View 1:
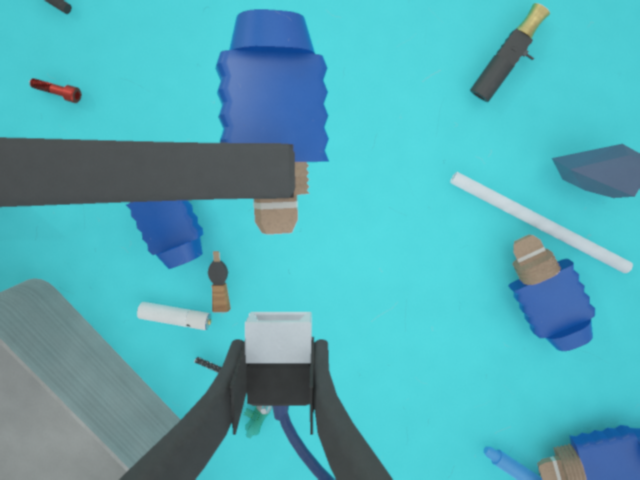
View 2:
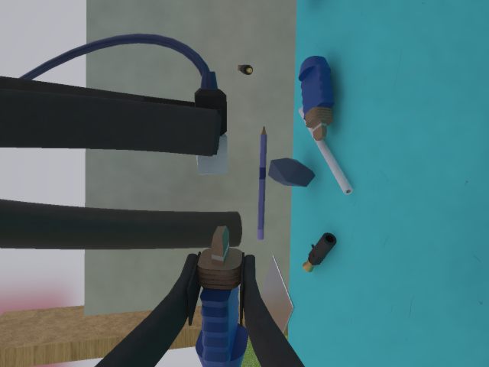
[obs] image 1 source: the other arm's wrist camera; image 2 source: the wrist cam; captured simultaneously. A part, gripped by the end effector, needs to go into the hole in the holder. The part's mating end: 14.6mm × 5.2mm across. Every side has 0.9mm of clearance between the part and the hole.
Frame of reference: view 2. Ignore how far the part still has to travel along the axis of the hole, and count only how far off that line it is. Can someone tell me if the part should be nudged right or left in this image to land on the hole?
It should be nudged left.
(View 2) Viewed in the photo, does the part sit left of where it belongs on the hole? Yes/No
No
